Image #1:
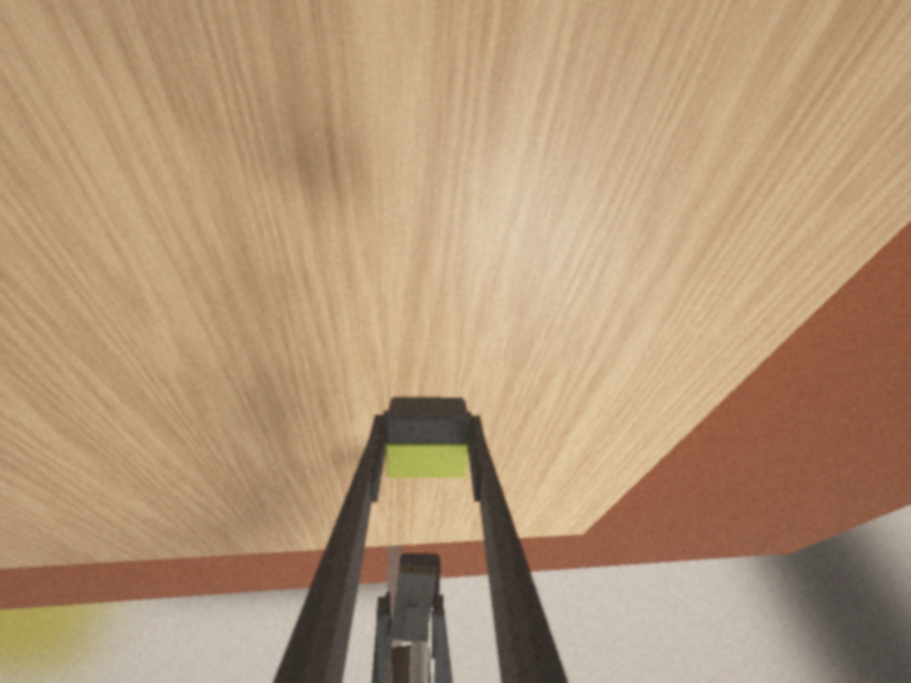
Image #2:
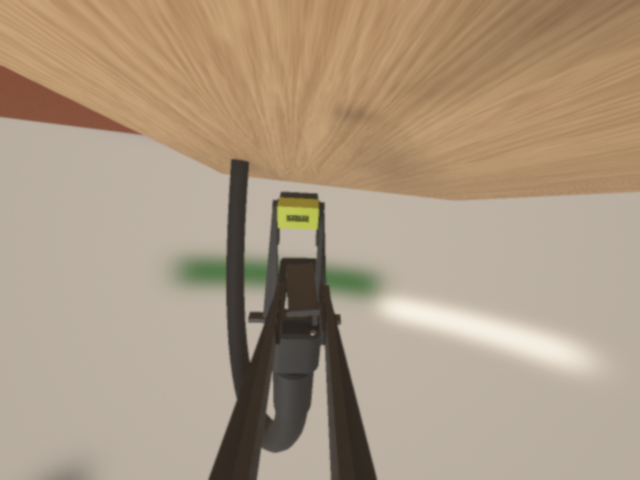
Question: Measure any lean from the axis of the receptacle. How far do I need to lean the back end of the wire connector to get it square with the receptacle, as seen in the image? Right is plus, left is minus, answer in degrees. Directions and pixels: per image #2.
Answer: -7°
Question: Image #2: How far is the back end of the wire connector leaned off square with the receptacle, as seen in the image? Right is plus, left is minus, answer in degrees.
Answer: 7°
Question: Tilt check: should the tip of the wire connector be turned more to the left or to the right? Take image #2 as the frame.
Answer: right
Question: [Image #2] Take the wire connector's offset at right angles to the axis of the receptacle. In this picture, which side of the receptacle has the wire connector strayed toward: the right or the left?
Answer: It has strayed toward the right.
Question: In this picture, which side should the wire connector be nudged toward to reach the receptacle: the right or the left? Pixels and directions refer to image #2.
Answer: It should be nudged toward the left.
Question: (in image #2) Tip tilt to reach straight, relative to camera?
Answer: 10° away from the camera.
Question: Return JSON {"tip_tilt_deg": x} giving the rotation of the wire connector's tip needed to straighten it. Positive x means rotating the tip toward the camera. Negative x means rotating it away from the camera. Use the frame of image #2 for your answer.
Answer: {"tip_tilt_deg": -10}
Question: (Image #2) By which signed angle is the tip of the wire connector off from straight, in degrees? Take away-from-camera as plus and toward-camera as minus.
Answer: -10°
